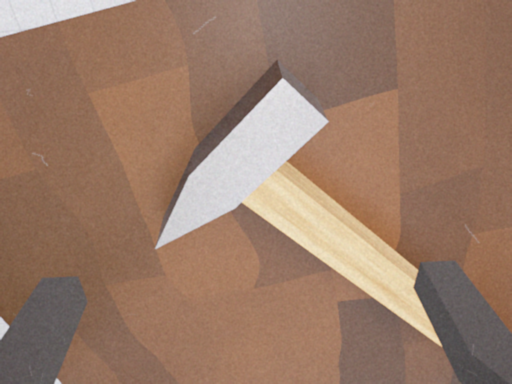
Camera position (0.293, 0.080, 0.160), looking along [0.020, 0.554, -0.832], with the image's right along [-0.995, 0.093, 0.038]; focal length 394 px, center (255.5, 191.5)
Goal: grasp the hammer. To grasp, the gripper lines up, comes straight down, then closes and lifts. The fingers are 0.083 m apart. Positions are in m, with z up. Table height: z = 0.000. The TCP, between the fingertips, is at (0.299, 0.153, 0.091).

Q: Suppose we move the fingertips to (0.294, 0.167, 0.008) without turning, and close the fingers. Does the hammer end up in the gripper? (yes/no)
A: yes

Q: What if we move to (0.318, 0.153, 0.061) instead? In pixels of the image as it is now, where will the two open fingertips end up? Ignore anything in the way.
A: (53, 221) and (319, 211)

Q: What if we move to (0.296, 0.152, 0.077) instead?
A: (108, 246) and (409, 234)
